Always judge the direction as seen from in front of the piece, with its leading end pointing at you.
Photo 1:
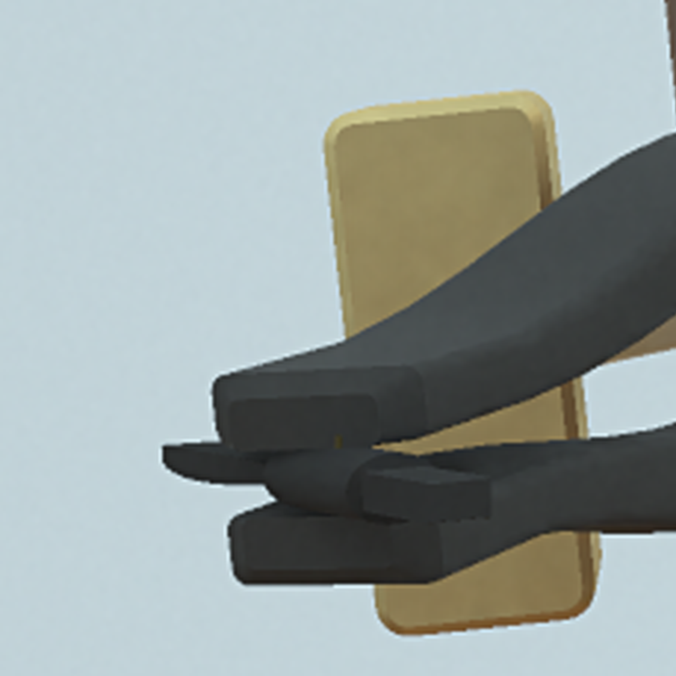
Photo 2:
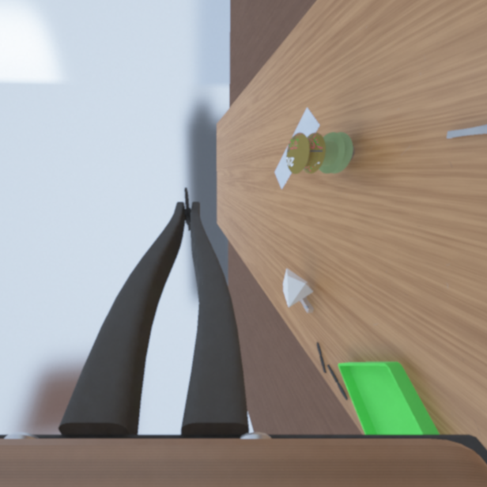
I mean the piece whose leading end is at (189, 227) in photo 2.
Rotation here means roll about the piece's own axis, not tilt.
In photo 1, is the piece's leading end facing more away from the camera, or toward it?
toward
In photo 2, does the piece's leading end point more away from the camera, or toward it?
away
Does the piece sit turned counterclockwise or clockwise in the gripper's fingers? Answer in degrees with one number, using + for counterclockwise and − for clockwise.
-5
